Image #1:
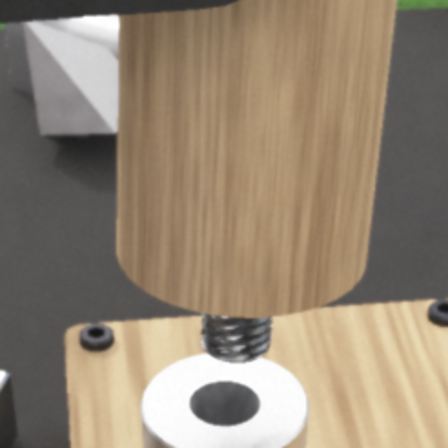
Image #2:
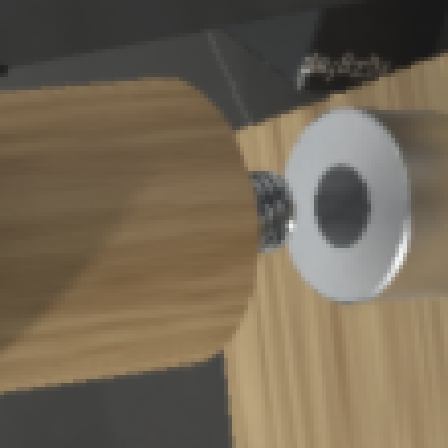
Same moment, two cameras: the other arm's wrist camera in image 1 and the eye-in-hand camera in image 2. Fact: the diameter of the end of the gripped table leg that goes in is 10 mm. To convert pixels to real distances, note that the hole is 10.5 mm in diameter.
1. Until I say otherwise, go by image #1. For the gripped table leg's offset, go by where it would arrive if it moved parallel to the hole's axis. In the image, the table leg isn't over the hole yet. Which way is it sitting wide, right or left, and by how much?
Right, 1.4 mm

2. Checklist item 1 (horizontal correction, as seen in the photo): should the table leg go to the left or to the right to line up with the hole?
Left

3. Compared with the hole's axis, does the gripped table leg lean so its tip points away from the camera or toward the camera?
toward

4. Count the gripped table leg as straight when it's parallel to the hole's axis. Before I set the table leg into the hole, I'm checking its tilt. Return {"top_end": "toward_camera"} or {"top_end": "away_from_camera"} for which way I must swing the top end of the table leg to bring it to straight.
{"top_end": "toward_camera"}
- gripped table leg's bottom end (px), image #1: (235, 345)
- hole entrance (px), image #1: (224, 403)
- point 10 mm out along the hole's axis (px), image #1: (225, 346)
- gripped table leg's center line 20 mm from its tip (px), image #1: (243, 213)
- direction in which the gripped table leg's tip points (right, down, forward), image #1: [-0.02, 0.74, 0.67]
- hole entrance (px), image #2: (341, 206)
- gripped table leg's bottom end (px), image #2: (272, 209)
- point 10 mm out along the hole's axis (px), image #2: (280, 207)
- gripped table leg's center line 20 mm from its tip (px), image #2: (134, 226)
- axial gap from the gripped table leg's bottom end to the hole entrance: 10.1 mm
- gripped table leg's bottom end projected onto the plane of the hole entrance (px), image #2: (334, 208)
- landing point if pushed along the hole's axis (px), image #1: (234, 402)
